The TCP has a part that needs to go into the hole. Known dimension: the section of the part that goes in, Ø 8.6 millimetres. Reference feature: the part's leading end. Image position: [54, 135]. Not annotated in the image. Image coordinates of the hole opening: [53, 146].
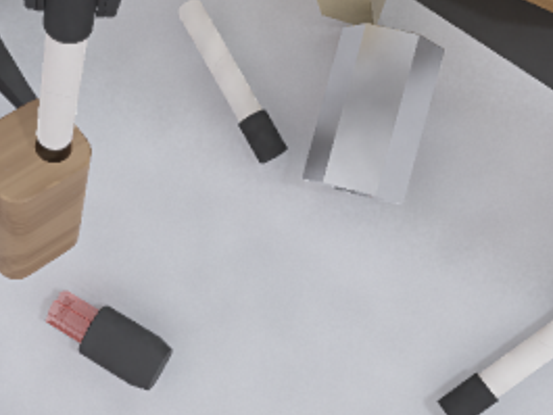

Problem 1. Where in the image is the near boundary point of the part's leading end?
[53, 149]

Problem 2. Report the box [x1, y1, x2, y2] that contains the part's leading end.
[38, 122, 70, 149]

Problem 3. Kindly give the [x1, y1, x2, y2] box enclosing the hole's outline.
[34, 130, 72, 163]

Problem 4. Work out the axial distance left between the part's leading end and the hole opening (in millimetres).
10.1 mm

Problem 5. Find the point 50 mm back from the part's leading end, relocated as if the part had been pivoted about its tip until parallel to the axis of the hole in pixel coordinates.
[64, 12]

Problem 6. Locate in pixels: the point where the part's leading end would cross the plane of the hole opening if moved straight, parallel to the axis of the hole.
[52, 155]

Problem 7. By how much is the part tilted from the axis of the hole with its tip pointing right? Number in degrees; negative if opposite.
-1

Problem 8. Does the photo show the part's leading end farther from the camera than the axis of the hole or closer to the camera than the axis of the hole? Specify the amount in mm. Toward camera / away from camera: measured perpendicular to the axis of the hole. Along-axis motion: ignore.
closer, 2.6 mm

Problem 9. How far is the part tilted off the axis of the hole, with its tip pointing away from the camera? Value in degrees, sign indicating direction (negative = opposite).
-2

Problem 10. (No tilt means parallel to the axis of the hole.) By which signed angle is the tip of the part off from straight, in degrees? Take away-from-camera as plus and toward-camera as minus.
-2°
